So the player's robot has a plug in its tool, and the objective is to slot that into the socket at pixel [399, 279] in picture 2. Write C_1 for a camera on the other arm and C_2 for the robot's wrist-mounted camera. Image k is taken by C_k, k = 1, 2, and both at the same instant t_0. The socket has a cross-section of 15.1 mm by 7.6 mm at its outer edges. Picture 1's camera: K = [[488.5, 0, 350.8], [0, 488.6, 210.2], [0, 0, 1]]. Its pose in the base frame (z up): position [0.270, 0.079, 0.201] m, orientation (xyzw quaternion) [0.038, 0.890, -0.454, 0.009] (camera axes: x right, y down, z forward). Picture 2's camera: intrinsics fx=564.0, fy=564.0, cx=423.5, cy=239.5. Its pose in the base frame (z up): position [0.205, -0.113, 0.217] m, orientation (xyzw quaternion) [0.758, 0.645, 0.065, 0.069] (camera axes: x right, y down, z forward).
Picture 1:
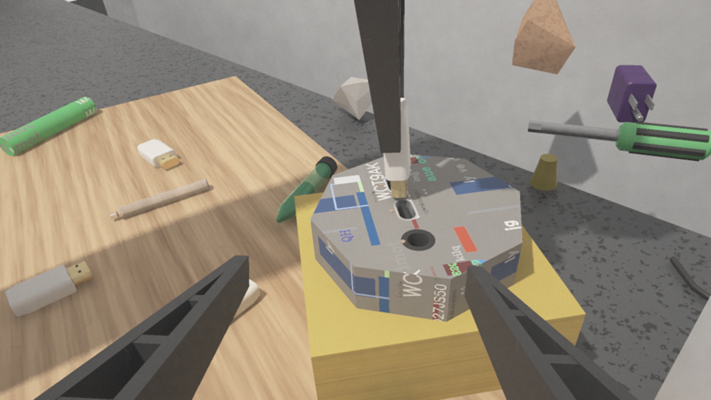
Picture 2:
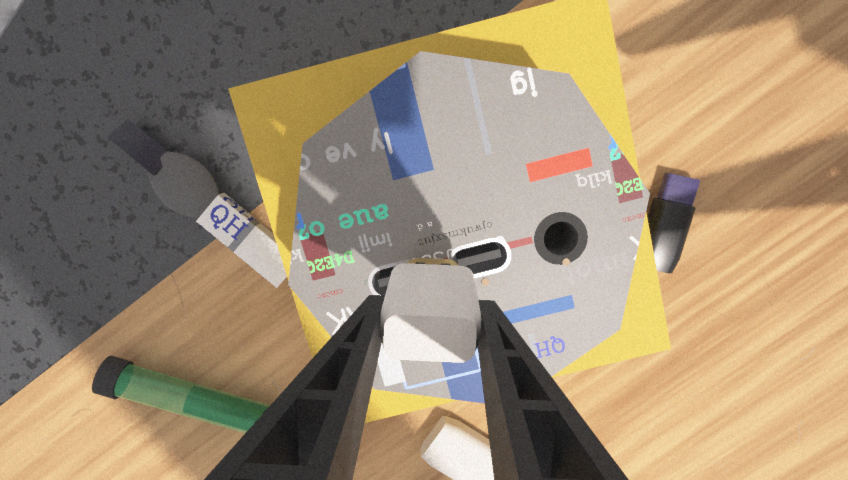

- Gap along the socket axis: 2.2 mm
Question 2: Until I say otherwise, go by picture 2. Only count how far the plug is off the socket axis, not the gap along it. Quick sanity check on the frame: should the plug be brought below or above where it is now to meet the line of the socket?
Below
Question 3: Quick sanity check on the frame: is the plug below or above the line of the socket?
Above
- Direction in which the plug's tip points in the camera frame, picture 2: [0.03, -0.25, 0.97]
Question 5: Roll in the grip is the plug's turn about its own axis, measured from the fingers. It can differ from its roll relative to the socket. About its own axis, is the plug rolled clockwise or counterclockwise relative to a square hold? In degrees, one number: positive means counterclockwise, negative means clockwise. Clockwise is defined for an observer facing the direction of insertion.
0
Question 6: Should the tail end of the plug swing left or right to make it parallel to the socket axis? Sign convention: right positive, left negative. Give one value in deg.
+2
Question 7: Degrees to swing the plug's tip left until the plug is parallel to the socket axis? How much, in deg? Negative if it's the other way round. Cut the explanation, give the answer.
+2
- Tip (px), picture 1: (399, 190)
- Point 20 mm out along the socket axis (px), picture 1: (394, 147)
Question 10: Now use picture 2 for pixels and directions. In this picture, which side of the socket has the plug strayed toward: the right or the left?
It has strayed toward the right.
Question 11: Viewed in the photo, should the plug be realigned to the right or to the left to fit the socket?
Left
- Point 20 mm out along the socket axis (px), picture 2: (396, 300)
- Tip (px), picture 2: (432, 271)
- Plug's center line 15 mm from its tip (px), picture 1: (397, 162)
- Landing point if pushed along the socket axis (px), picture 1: (399, 193)
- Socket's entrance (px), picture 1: (394, 183)
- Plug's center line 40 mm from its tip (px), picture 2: (430, 333)
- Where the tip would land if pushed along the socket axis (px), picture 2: (432, 269)
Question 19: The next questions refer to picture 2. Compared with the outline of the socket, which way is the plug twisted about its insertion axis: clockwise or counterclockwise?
It's twisted clockwise.
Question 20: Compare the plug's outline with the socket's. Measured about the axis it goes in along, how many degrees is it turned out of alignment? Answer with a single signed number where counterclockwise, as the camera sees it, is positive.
-17 degrees
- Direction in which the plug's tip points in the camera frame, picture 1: [0.11, 0.83, 0.55]
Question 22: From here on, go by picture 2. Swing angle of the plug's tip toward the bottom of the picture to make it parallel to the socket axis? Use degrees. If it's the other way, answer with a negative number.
+4
